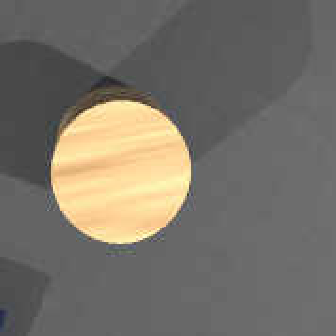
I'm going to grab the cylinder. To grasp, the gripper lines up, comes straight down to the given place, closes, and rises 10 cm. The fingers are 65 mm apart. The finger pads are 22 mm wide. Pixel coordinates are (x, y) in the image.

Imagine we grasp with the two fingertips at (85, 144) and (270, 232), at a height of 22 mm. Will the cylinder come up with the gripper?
No
